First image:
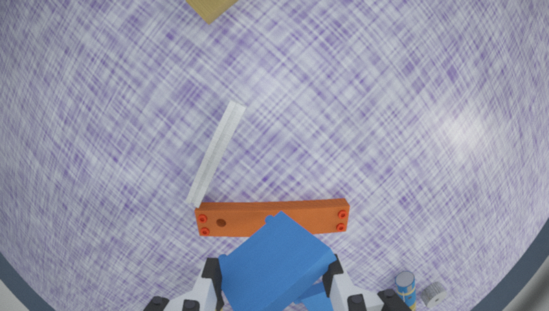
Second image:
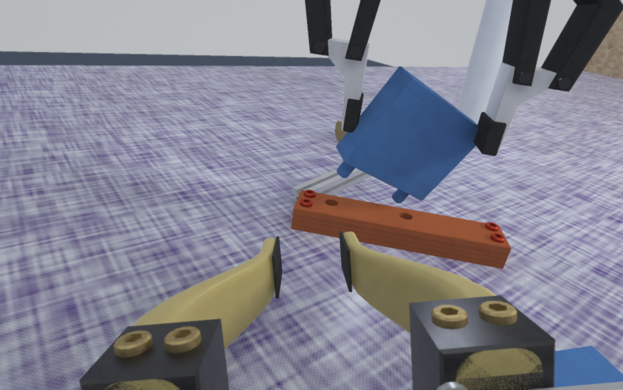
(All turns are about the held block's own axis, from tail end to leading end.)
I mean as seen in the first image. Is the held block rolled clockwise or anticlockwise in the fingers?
Anticlockwise
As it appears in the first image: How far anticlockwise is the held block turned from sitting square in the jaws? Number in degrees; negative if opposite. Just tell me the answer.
29
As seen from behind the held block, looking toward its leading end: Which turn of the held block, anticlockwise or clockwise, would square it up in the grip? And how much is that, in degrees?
Clockwise, 29°
